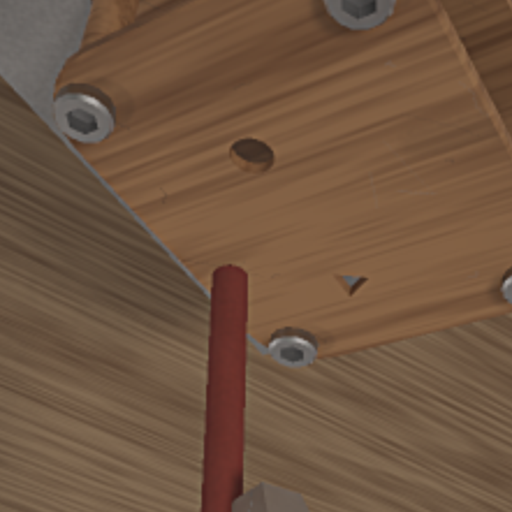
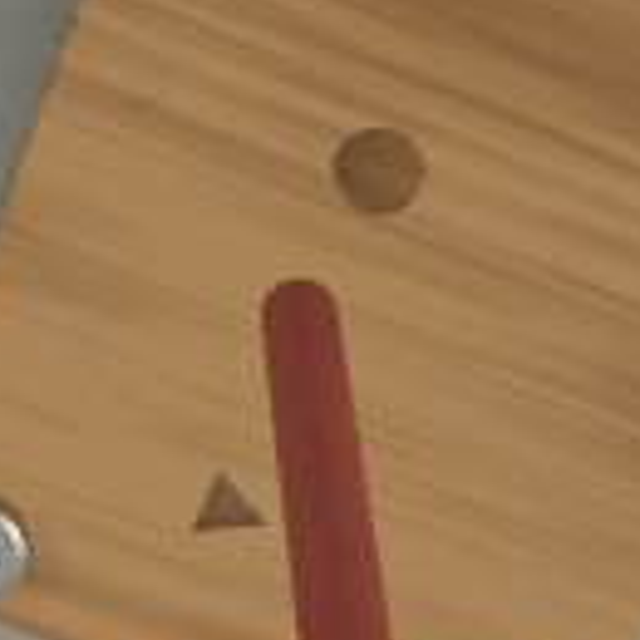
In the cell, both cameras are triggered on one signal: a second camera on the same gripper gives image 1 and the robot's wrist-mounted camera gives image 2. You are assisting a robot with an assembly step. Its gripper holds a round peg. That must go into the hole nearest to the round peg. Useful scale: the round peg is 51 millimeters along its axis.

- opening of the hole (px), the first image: (252,156)
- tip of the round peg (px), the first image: (230,274)
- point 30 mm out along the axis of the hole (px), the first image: (209,374)
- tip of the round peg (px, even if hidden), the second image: (298,308)
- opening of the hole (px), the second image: (378,171)
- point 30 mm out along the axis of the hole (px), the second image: (360,421)
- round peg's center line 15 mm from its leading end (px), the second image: (320,462)
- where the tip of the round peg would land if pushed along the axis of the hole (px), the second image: (310,204)
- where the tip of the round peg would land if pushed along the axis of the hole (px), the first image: (248,182)

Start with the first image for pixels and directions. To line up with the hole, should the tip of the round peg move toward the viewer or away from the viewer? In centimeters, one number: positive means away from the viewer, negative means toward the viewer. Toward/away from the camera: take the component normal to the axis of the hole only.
-0.42

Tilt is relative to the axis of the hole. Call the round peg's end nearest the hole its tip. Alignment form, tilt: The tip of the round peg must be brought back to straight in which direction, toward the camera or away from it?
The tip must be brought back 4.4° toward the camera.

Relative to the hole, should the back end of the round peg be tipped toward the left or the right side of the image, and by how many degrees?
Toward the left side, 6.6 degrees

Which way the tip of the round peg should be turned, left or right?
It should be turned to the right.
